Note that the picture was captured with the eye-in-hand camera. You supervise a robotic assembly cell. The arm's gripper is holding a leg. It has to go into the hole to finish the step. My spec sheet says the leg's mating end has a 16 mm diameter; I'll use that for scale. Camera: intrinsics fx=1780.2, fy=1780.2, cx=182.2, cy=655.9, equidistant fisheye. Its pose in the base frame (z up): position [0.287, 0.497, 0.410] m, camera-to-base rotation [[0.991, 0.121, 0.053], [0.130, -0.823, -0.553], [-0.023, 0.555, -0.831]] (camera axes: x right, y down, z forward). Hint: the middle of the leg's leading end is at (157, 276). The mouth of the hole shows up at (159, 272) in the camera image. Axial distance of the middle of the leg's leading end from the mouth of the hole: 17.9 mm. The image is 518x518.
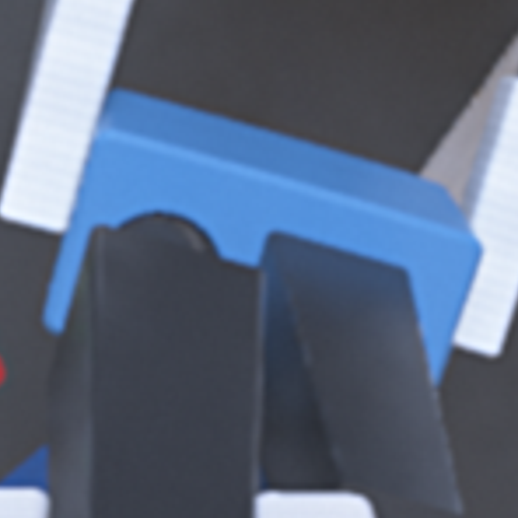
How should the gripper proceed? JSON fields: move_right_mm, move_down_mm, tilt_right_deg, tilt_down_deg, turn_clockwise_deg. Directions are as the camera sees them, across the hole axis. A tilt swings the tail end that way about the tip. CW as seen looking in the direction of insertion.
{"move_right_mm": 0.1, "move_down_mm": 4.5, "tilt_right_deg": 0, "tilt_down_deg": 0, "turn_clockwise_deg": 0}
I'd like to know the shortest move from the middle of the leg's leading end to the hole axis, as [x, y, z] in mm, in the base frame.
[0.7, -4.5, 0.5]
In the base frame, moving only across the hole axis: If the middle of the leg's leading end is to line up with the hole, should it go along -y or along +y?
-y
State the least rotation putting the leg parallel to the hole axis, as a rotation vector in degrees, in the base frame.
[0, 0, 0]
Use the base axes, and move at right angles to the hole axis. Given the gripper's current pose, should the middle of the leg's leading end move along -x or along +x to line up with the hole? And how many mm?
+x, 1 mm
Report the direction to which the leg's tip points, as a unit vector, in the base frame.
[-0.02, -0.10, -0.99]
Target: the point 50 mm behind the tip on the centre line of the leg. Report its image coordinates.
(153, 416)
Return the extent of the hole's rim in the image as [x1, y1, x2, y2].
[95, 211, 222, 333]
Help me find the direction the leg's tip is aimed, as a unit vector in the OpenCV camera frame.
[-0.01, -0.47, 0.88]
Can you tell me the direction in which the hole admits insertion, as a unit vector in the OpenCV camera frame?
[-0.01, -0.47, 0.88]
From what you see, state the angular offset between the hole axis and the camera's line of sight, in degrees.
16 degrees
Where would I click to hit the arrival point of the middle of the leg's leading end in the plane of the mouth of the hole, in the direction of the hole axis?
(157, 239)
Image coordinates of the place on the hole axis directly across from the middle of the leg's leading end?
(158, 311)
